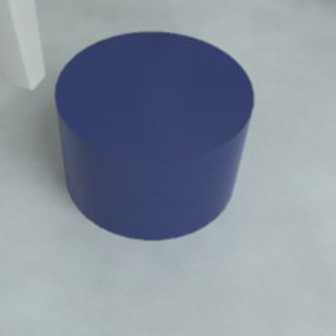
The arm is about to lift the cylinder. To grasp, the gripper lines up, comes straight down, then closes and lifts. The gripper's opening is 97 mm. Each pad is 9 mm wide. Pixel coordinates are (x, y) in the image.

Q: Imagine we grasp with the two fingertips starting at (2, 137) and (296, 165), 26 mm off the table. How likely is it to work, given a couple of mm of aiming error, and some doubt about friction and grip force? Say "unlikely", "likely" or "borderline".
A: borderline
